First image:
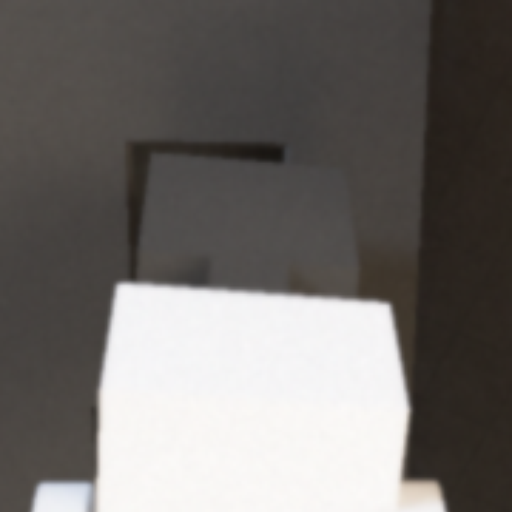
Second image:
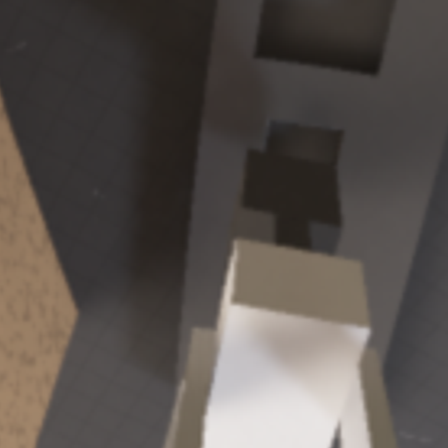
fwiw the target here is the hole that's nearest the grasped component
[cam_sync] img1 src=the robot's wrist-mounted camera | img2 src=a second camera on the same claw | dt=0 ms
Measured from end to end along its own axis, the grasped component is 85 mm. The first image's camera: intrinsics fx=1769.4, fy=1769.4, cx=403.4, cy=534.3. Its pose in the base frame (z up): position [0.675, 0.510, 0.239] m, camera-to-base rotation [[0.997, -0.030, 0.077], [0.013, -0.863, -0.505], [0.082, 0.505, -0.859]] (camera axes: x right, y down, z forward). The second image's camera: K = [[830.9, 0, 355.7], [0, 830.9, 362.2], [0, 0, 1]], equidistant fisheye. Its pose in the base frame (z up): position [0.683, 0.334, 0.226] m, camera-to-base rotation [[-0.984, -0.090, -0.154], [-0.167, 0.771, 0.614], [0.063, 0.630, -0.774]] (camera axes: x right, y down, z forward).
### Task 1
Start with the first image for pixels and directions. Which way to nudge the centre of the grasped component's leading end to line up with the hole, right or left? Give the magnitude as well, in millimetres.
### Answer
Left, 4.1 mm
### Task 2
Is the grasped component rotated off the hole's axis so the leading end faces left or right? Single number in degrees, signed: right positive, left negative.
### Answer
0
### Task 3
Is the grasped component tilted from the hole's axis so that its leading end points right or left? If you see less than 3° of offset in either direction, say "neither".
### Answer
neither
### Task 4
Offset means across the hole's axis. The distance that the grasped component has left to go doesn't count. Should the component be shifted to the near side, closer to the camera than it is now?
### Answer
No
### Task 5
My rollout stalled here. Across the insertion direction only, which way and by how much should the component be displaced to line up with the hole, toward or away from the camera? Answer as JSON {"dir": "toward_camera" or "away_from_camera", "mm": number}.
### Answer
{"dir": "away_from_camera", "mm": 2.8}
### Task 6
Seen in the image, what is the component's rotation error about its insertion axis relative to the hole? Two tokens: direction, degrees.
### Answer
clockwise 4
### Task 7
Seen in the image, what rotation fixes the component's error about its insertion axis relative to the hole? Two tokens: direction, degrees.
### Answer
anticlockwise 4
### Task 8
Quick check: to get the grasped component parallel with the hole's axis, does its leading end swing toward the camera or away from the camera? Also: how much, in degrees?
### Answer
0°
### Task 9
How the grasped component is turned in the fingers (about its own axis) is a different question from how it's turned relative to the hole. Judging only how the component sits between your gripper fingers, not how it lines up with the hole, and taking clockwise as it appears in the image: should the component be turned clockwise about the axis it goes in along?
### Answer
No
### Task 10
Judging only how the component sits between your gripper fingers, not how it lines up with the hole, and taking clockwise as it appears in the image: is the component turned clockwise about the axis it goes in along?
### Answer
Yes
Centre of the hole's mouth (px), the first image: (209, 220)
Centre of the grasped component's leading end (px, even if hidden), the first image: (241, 224)
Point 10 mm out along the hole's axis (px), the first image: (208, 248)
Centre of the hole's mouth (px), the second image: (299, 158)
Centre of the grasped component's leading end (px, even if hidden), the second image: (282, 179)
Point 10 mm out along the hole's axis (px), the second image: (299, 174)
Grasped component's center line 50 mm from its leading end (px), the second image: (280, 284)
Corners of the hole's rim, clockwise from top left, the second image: (269, 121), (340, 131), (327, 194), (259, 184)
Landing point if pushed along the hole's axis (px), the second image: (282, 165)
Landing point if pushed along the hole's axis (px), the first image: (241, 200)
